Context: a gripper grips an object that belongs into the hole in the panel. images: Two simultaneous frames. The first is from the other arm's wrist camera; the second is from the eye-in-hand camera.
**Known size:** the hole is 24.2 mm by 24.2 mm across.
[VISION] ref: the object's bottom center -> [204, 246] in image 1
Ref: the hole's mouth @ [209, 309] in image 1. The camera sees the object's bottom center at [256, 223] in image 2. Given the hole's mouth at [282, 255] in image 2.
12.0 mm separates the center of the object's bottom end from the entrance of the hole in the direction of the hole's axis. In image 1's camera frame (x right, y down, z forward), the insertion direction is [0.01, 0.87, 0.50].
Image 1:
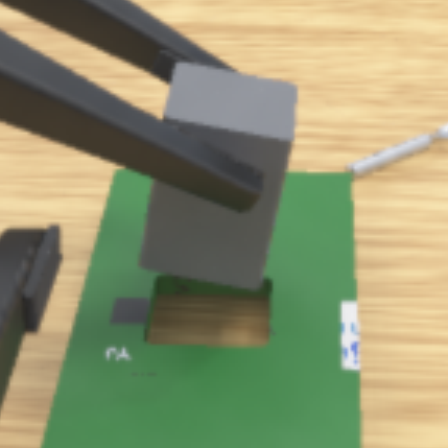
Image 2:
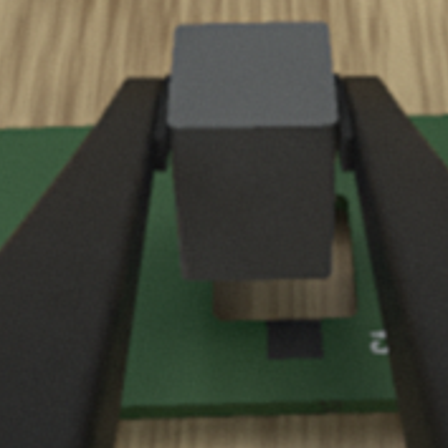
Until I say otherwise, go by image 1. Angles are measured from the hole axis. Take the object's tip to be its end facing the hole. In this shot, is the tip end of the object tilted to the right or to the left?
It's tilted to the left.
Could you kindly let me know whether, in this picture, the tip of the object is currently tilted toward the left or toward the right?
The tip is tilted toward the left.
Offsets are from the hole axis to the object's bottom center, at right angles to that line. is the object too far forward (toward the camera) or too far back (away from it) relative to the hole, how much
too far back, 4 mm
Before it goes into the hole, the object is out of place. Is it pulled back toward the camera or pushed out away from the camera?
Pushed out
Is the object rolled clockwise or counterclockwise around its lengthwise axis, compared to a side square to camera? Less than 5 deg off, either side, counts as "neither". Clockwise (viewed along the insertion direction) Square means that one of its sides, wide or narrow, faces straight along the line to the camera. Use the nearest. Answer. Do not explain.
neither
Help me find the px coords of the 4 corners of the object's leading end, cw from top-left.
[152, 204], [266, 225], [260, 291], [137, 268]
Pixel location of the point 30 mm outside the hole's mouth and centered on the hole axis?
[205, 176]
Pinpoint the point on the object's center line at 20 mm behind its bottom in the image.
[221, 158]
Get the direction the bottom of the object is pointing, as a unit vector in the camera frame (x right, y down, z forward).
[-0.17, 0.84, 0.51]
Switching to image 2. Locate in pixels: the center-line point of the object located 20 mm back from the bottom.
[253, 134]
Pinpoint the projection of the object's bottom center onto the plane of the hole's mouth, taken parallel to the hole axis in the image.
[257, 261]
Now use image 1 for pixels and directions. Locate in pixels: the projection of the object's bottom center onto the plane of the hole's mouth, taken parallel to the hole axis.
[206, 296]
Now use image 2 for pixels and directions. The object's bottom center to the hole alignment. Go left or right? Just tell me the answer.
right
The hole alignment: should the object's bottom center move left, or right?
right
